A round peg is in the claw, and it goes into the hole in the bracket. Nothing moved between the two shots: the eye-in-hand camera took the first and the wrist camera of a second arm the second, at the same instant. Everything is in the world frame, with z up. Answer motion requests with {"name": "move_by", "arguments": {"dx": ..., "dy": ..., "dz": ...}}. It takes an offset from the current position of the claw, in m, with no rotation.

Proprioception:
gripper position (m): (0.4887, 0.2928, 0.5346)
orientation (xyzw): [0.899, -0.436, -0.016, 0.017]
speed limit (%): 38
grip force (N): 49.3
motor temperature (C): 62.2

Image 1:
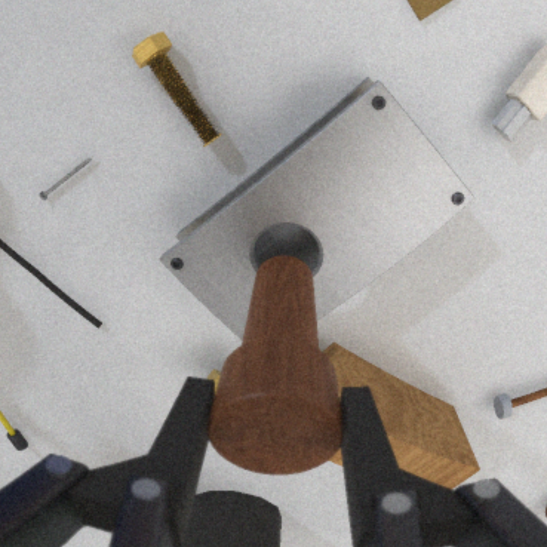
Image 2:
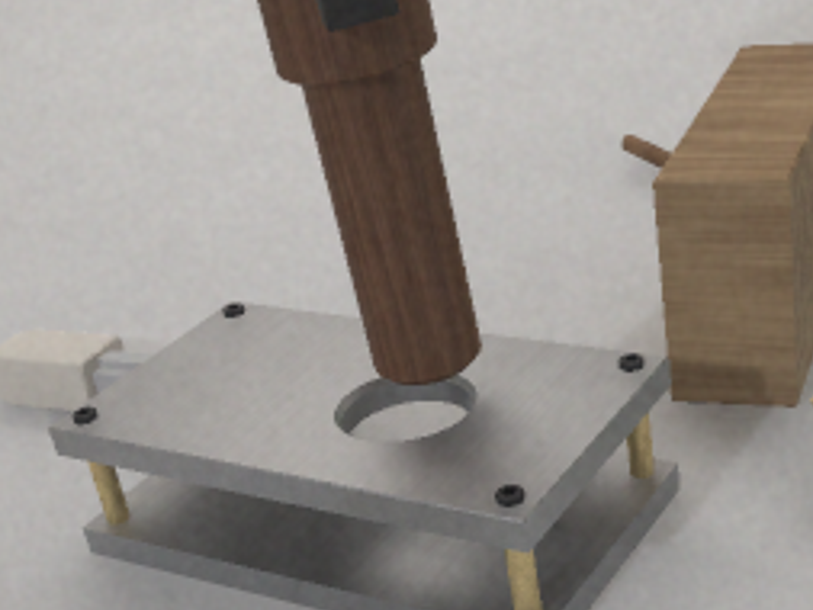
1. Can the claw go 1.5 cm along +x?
{"name": "move_by", "arguments": {"dx": 0.0150, "dy": 0.0000, "dz": 0.0000}}

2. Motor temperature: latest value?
62.2 C
